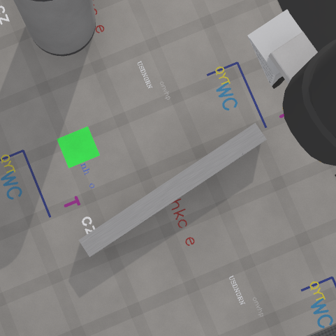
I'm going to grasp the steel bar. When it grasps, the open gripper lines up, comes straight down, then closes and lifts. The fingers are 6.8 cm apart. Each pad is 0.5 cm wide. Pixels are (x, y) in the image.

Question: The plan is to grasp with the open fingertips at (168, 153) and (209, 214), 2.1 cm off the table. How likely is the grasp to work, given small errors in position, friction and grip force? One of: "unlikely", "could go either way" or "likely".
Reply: could go either way
